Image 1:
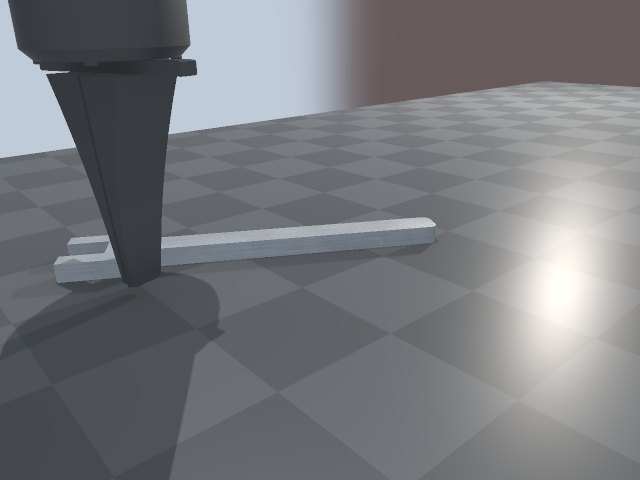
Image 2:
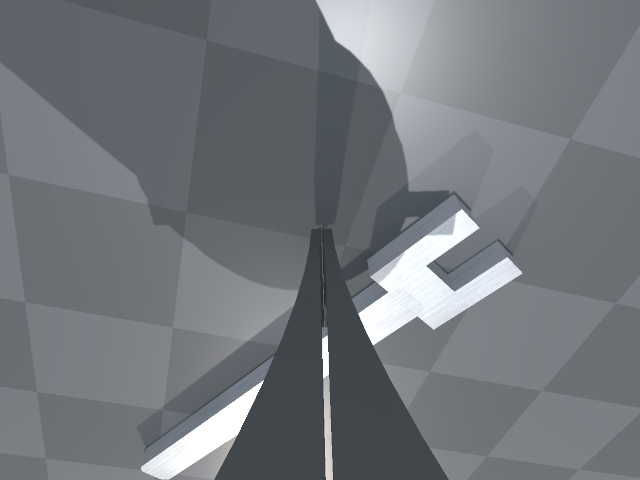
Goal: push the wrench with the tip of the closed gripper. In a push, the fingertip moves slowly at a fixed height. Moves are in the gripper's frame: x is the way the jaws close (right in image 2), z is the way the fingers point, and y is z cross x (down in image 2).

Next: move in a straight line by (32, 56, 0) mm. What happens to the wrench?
It slides, and turns clockwise by about 20° (seen from above).

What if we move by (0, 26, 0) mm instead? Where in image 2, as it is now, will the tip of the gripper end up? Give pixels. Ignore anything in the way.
(323, 299)
